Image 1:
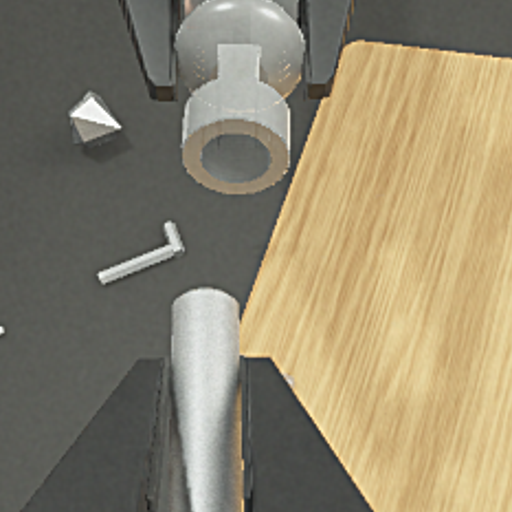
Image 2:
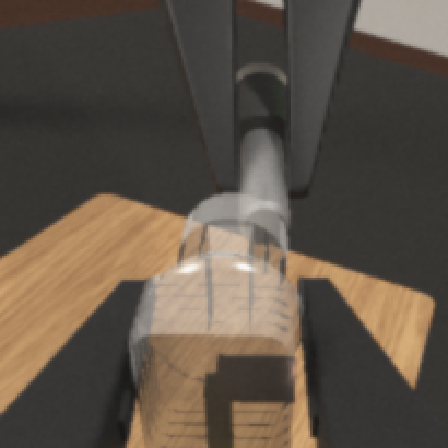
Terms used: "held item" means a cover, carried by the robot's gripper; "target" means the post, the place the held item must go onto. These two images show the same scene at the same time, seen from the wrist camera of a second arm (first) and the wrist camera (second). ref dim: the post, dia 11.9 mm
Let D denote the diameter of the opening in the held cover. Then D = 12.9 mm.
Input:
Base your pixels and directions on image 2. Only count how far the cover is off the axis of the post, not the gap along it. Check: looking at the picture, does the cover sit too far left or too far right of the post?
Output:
Too far left

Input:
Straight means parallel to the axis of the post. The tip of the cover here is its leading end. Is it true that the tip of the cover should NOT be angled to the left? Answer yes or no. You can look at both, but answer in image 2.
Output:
no

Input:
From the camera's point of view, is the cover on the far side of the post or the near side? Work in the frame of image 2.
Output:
The near side

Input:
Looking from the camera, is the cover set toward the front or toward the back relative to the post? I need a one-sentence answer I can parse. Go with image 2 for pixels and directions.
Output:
It is set toward the front.

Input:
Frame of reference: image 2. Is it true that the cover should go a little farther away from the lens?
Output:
Yes
